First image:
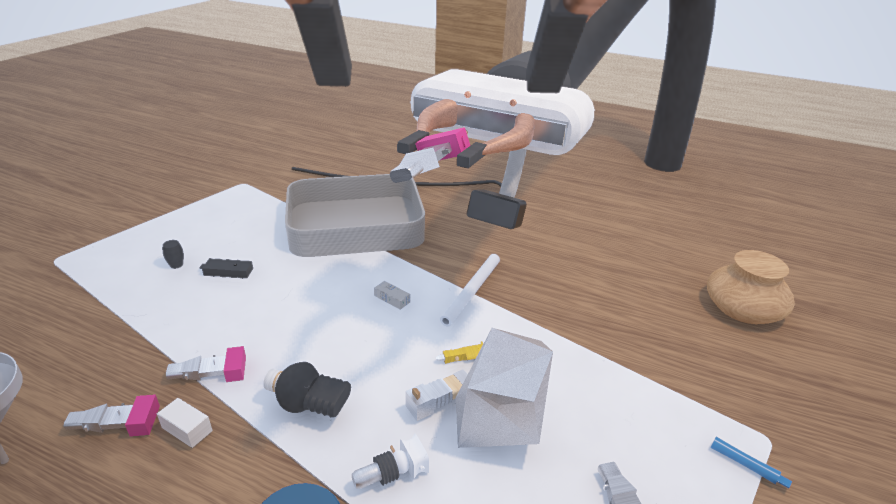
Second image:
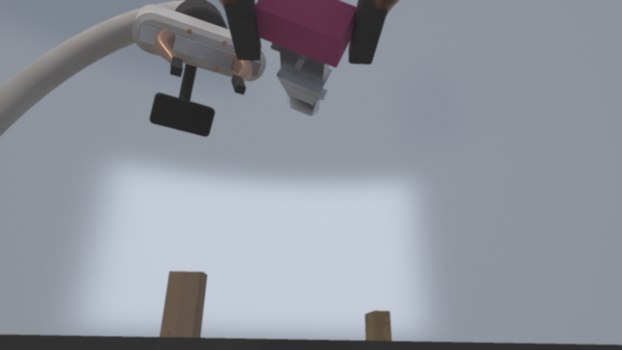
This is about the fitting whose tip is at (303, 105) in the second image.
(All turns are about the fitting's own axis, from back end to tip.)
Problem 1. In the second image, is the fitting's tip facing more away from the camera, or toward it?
away

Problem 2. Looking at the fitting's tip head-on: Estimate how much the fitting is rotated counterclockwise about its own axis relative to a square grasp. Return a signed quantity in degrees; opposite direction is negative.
23.0

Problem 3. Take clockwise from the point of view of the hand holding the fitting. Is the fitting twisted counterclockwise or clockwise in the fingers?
clockwise
